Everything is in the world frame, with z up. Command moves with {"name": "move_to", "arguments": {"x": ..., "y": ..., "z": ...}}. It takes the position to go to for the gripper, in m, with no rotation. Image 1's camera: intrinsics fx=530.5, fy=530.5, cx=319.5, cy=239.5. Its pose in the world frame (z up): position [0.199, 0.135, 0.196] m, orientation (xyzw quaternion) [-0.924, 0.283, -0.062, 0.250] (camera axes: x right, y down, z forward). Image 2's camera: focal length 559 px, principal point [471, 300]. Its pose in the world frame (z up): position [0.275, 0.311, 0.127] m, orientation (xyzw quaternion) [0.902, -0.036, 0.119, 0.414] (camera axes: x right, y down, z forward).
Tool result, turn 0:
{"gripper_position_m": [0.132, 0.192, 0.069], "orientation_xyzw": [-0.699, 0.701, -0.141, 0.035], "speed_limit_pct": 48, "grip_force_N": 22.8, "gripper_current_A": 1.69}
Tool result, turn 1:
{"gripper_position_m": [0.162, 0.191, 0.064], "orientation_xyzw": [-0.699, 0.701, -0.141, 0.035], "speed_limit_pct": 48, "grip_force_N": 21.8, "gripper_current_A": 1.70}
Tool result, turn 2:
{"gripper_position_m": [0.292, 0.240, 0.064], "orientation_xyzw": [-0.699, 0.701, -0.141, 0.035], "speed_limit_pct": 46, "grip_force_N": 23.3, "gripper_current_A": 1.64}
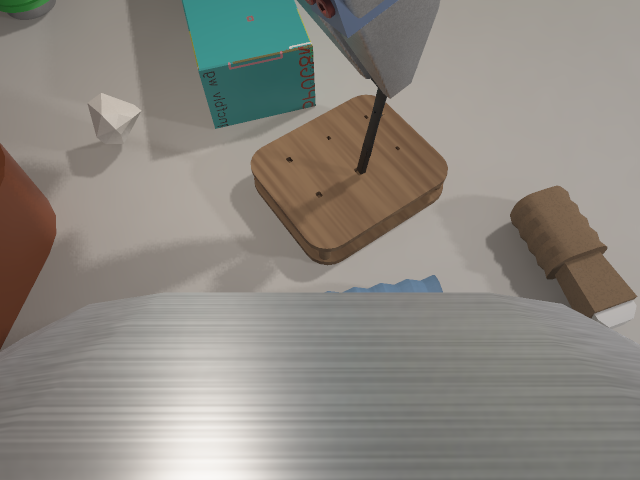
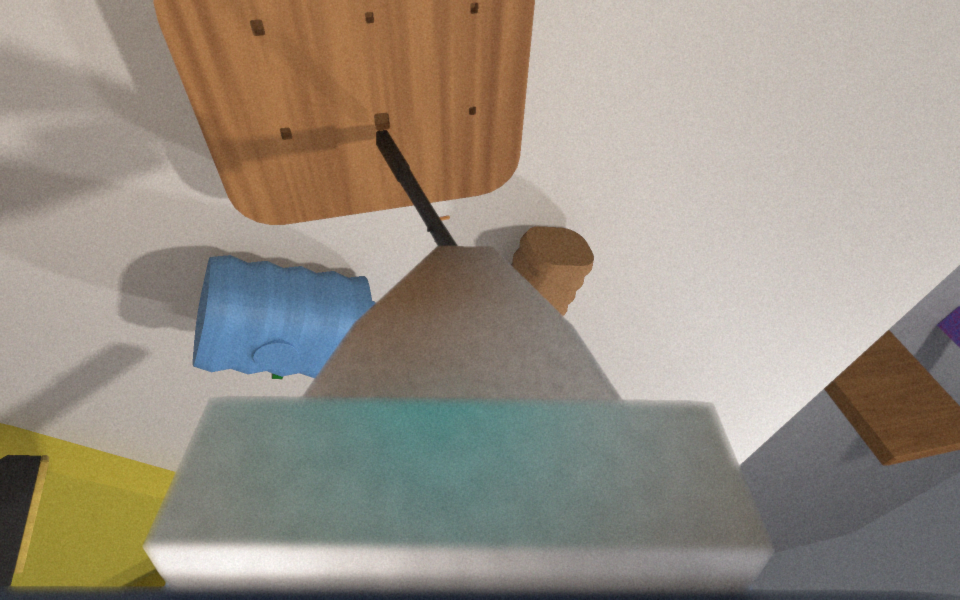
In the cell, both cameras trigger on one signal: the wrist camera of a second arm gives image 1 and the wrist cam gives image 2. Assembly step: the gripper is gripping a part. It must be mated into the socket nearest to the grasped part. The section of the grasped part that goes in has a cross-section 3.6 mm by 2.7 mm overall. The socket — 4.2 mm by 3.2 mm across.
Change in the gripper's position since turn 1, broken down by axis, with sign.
[0.130, 0.049, 0.000]
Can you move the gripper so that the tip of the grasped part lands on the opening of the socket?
{"name": "move_to", "arguments": {"x": 0.293, "y": 0.242, "z": 0.061}}
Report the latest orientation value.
[-0.699, 0.701, -0.141, 0.035]
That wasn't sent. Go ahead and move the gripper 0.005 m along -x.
{"name": "move_to", "arguments": {"x": 0.287, "y": 0.240, "z": 0.064}}
